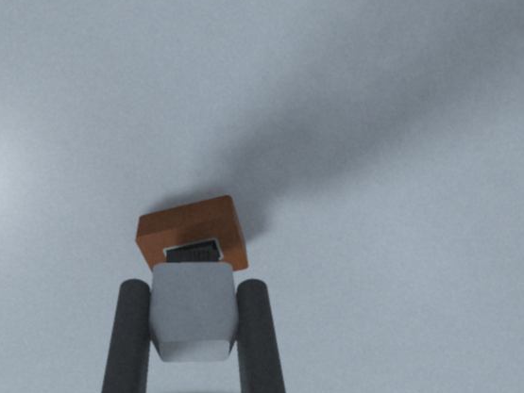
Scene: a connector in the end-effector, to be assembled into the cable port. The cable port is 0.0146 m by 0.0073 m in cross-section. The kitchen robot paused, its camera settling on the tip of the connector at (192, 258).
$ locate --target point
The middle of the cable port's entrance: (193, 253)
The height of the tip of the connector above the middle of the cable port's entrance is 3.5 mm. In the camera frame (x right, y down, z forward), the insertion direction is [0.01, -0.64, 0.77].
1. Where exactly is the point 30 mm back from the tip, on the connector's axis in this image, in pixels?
(194, 351)
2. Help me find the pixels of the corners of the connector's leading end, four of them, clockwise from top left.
(166, 249), (218, 249), (217, 267), (167, 267)
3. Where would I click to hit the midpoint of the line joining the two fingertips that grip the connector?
(193, 300)
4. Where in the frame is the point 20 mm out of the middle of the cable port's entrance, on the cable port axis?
(192, 309)
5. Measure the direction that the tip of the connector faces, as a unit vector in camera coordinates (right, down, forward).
[-0.02, -0.62, 0.78]
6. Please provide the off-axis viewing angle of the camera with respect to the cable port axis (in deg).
44°
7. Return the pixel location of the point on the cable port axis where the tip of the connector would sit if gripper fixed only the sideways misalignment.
(193, 262)
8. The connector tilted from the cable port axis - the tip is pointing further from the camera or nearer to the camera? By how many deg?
Further, 1°
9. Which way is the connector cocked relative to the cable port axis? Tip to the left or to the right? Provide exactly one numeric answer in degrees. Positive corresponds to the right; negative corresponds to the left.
-1
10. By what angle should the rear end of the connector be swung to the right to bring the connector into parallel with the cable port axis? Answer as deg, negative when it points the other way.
-1
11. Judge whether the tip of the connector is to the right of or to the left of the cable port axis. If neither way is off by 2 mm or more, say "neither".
neither
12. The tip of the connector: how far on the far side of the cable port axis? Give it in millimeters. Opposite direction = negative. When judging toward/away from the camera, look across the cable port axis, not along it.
-1
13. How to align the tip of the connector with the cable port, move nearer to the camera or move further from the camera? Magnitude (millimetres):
Further, 1 mm
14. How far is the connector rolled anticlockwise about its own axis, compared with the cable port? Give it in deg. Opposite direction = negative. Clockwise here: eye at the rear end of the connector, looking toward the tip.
-17
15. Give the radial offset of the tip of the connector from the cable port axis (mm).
1 mm
